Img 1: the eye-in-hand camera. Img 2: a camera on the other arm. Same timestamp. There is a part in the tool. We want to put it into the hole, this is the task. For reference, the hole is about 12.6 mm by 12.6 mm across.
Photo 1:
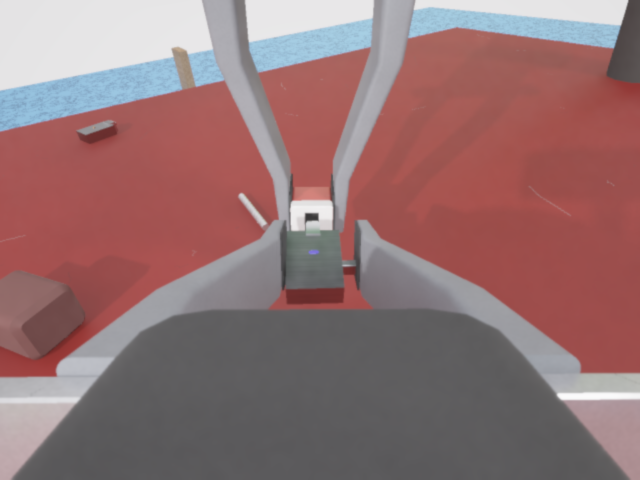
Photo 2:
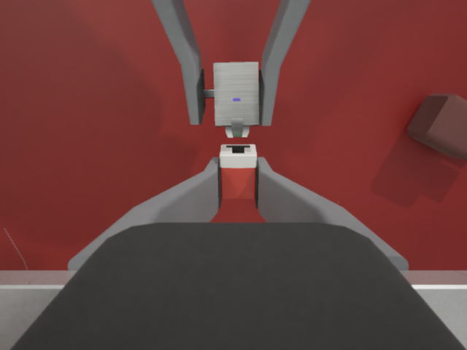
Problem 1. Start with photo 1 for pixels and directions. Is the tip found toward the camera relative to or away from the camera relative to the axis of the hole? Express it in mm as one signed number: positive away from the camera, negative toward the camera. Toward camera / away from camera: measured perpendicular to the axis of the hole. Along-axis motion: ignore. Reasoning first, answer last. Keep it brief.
Photo 1: tip at (312,229), hole at (311,225)
Photo 2: tip at (237,137), hole at (238,149)
Let g be the gap along the axis, d the offset away from photo 1's camera, and s the offset to the right in photo 1
s ≈ 0.4 mm
In photo 1 it looks 1.5 mm out along the axis: 0.43 g + 0.9 d = 1.5
In photo 2 it looks 6.1 mm out along the axis: 0.95 g + 0.32 d = 6.1
Solving: g = 7.0 mm, d = -1.7 mm
Final answer: -1.7

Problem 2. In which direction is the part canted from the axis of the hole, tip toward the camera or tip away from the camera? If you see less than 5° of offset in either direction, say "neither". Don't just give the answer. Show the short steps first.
If it were straight, the part would be seen about 26° from end-on
It's seen about 45° from end-on
Its back end leans 45 - 26 = 19° away from the camera, so its tip points toward the camera
Final answer: toward

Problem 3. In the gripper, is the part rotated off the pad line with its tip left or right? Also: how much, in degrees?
left, 2°

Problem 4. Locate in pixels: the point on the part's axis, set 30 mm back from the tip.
(314,286)

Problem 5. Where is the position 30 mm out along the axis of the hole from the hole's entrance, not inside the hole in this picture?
(311,260)

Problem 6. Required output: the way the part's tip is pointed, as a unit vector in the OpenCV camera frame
[-0.05, -0.74, 0.68]

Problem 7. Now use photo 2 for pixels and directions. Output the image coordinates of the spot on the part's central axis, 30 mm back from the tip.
(236,75)

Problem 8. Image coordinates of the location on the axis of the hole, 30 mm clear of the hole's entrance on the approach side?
(238,88)

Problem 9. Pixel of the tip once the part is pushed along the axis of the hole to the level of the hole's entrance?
(237,150)

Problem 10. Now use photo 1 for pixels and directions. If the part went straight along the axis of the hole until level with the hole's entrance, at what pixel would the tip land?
(312,222)

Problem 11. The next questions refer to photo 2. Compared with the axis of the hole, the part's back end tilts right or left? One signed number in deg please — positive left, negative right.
1
